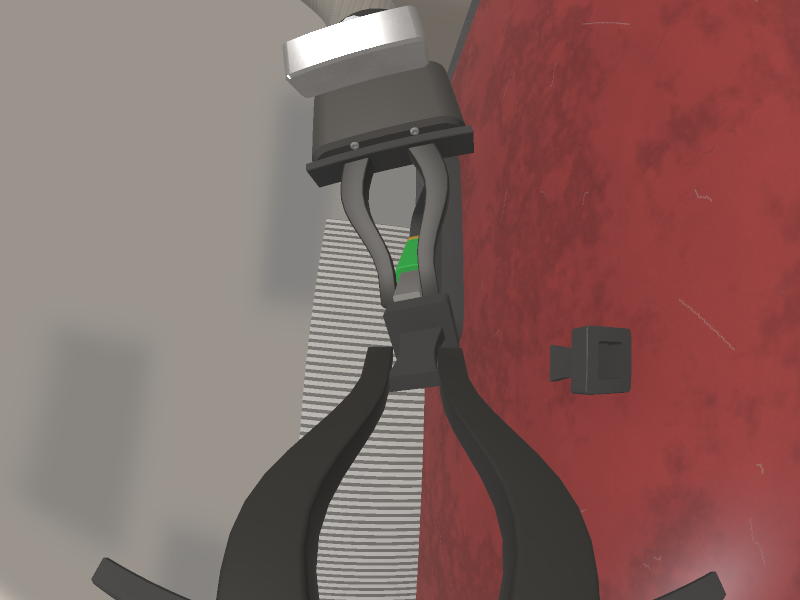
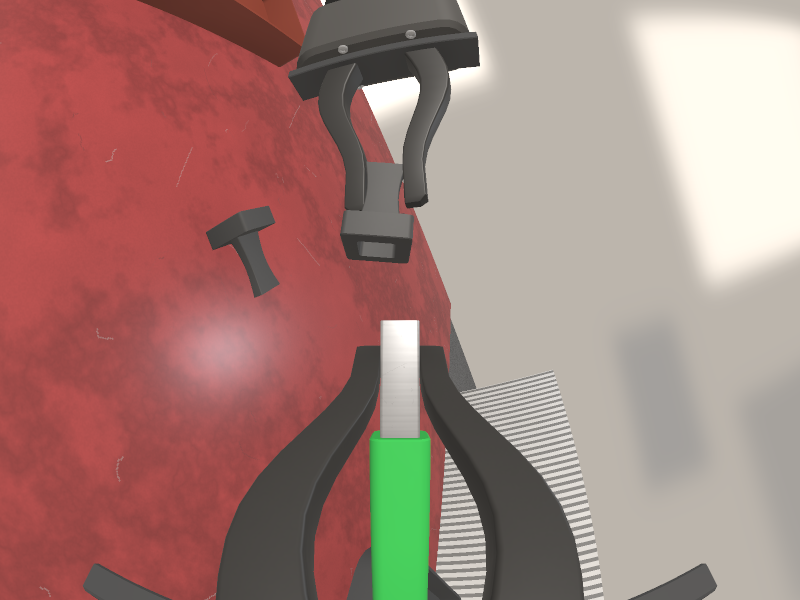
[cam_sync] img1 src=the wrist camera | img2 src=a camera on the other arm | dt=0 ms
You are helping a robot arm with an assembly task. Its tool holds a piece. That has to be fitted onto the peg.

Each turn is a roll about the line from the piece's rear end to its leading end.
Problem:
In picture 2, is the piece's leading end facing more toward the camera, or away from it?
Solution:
toward

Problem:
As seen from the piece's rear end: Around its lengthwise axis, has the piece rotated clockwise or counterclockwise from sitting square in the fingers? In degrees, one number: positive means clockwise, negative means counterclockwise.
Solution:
-15

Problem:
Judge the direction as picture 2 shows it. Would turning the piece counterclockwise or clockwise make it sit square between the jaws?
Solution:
counterclockwise

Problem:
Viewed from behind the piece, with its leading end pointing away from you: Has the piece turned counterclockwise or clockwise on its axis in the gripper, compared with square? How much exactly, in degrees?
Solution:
counterclockwise, 15 degrees

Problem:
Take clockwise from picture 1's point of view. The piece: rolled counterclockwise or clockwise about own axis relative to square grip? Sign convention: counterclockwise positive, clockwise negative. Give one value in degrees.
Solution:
15
